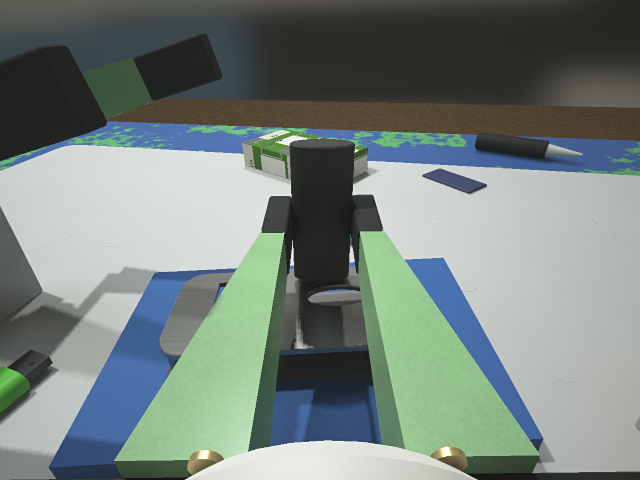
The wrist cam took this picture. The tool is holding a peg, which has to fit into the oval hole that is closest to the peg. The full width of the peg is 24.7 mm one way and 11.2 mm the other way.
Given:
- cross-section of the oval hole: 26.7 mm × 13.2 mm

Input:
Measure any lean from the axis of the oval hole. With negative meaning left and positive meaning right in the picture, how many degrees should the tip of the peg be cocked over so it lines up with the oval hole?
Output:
2°
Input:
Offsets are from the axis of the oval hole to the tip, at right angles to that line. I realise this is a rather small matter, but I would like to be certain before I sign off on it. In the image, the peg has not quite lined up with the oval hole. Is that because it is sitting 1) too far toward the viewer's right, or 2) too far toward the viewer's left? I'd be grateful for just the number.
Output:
2
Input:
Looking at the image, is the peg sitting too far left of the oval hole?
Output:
Yes
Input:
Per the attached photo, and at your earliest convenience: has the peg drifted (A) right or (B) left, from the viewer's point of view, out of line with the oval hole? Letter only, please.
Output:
B
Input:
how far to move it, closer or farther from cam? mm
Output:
closer, 11 mm
